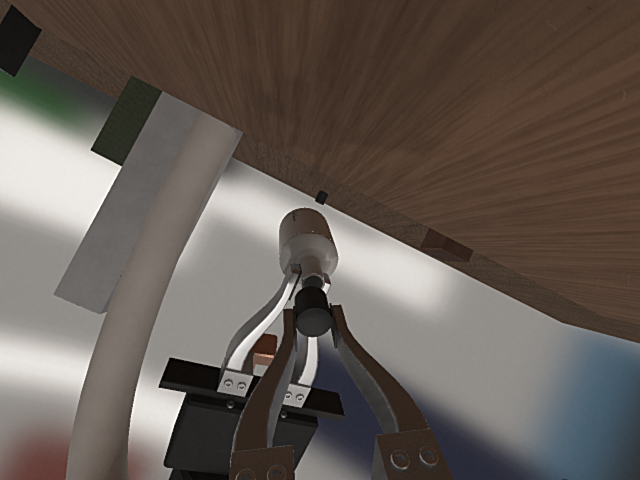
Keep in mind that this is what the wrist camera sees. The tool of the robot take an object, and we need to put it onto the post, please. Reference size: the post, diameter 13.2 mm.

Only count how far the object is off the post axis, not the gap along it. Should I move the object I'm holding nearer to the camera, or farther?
I should move it nearer.
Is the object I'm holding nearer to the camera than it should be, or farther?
It's farther than it should be.
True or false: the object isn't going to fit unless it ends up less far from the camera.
True
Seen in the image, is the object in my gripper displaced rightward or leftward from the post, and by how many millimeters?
Leftward, 3 mm
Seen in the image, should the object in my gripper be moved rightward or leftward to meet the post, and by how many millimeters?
Rightward, 3 mm
